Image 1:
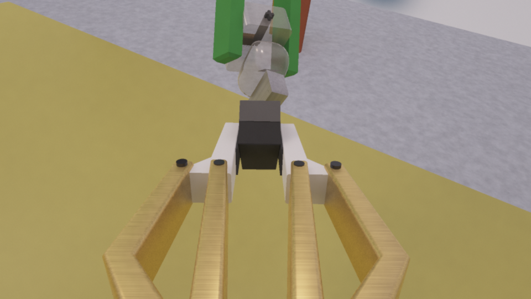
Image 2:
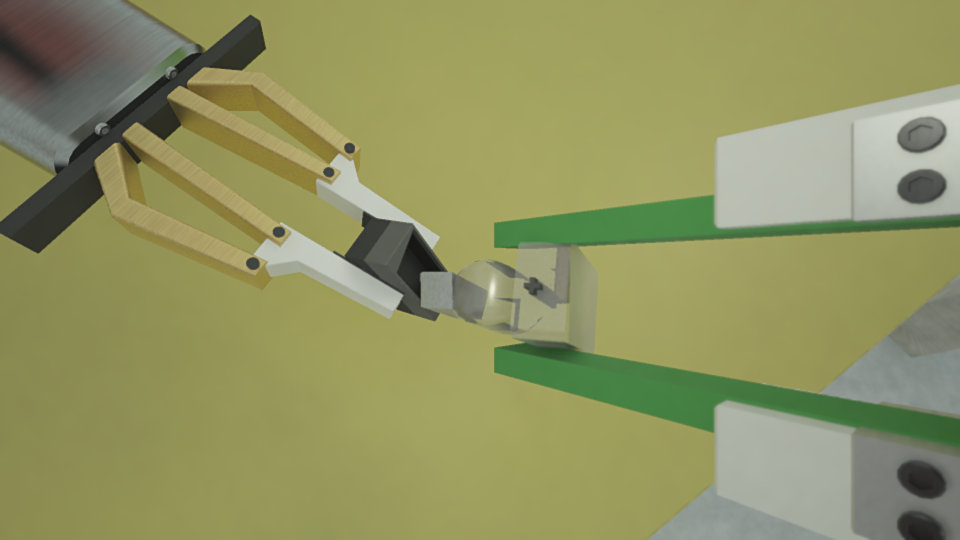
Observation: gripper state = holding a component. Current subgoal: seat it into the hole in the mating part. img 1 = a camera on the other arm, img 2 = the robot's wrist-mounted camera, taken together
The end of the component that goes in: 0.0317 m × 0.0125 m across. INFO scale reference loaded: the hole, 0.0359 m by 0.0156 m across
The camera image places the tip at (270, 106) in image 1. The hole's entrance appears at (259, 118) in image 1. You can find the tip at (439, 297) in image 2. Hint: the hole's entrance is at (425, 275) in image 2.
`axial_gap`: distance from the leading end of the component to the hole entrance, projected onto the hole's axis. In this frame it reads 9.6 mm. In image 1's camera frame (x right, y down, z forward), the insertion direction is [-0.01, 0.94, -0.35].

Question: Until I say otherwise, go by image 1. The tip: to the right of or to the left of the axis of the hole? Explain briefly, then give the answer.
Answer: Tip at (270, 106), hole at (259, 118)
Gap along the axis ≈ 9.6 mm
Pushed straight in, it lands at (270, 121)
Its miss has a component of 11.1 px right
Scale that way ≈ 1.75 px/mm
Offset = 11.1 / 1.75 = 6.3 mm
Answer: Right
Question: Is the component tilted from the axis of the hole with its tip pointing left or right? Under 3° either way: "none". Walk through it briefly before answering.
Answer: Tip at (270, 106)
50 mm back along its center line: (254, 39)
If it were straight, that would be at (271, 37)
The difference has a component of 16.5 px left
At about 1.56 px/mm, that's 16.5 / 1.56 = 10.6 mm
Its rear end leans asin(10.6 / 50) = 12° that way, so its tip points right
Answer: Right
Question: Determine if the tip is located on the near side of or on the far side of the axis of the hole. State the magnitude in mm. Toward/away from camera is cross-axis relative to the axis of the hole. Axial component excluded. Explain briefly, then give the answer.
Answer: Image 1: tip at (270, 106), hole at (259, 118)
Image 2: tip at (439, 297), hole at (425, 275)
Let g be the gap along the axis, d the offset away from image 1's camera, and s the offset to the right in image 1
s ≈ 6.3 mm
In image 1 it looks 7.1 mm out along the axis: 0.9 g - 0.44 d + 0.01 s = 7.1
In image 2 it looks 7.3 mm out along the axis: 0.76 g + 0.57 d - 0.31 s = 7.3
Solving: g = 9.5 mm, d = 3.5 mm
Answer: Far side, 3.5 mm
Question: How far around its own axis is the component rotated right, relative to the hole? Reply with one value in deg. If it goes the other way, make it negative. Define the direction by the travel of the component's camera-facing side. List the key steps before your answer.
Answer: Across its tip, its midline runs from (261, 106) to (279, 106)
Matched to the hole, that would run from (261, 108) to (280, 104)
So it's rolled about 21° right
Answer: 21
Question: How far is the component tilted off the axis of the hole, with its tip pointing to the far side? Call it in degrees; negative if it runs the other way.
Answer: -1
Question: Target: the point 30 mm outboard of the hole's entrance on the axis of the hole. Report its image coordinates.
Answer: (260, 73)
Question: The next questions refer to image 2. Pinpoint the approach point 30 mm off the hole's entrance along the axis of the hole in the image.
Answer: (486, 289)
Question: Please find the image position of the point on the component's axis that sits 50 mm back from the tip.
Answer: (564, 301)
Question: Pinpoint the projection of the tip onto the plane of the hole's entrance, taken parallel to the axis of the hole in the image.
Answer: (421, 292)
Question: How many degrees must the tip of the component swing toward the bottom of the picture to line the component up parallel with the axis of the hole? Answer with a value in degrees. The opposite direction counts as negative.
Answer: -11
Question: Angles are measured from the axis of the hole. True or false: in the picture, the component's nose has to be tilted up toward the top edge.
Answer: True
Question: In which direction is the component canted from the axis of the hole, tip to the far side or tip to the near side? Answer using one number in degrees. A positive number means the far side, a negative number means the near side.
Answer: -6
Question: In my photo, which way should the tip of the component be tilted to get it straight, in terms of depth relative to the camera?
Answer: Away from the camera
